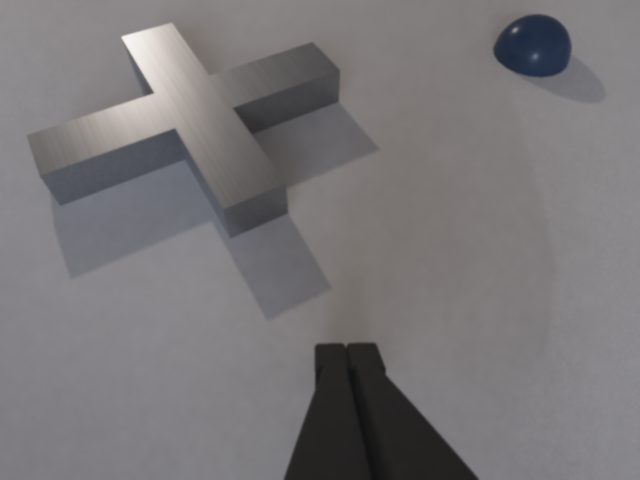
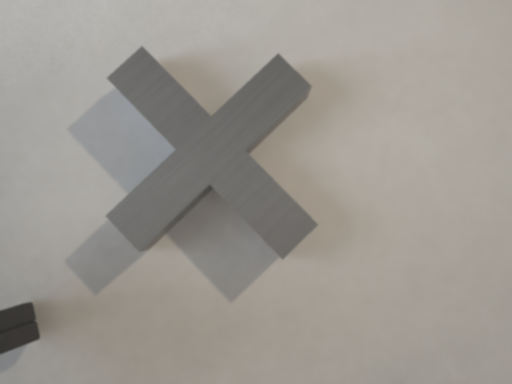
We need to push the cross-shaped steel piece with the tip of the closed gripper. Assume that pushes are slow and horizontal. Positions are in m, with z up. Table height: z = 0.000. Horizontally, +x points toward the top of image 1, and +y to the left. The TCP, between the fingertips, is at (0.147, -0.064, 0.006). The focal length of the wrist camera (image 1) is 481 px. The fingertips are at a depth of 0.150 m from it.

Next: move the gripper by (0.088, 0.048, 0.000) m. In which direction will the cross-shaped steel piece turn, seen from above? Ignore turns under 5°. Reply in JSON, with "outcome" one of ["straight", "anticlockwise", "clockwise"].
{"outcome": "straight"}
